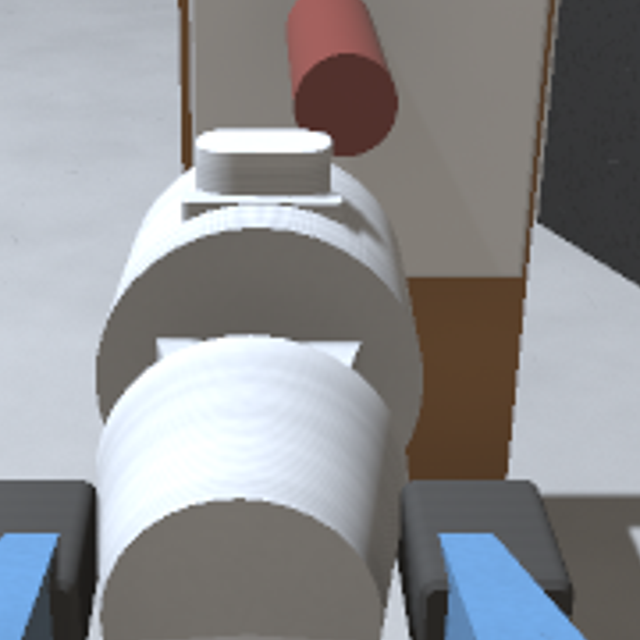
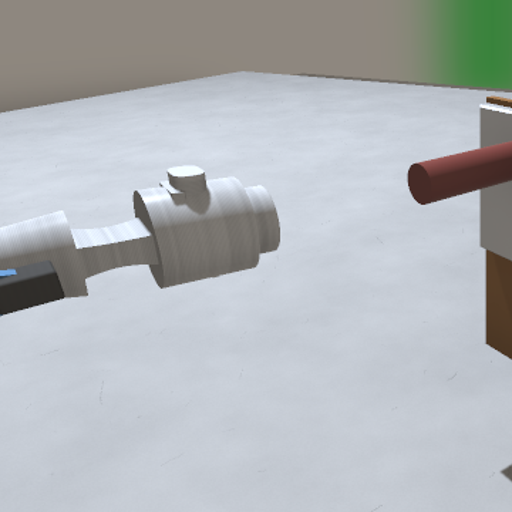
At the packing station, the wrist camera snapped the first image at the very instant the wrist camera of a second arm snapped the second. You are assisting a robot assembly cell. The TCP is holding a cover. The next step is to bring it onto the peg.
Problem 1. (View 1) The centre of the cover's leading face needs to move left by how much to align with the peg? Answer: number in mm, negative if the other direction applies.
-12.4
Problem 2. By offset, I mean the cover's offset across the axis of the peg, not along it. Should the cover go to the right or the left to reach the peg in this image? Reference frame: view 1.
The right
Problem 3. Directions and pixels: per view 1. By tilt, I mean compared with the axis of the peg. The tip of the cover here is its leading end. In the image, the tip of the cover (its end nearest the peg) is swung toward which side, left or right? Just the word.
right
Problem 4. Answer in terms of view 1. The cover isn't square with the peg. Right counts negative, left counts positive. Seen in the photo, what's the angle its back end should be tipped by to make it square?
-1.6°
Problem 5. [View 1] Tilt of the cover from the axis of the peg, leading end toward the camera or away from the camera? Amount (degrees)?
away, 3.3°
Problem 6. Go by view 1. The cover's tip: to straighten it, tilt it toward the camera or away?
Toward, by 3.3°.
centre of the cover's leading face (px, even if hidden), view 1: [268, 259]
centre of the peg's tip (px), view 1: [345, 106]
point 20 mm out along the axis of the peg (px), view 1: [354, 145]
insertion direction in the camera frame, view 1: [0.00, -0.49, 0.87]
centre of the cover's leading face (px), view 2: [267, 218]
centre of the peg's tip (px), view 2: [419, 184]
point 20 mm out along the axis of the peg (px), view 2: [373, 196]
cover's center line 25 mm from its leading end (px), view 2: [190, 232]
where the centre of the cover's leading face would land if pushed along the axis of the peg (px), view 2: [401, 184]
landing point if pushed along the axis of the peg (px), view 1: [263, 126]
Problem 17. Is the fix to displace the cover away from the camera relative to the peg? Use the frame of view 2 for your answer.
No
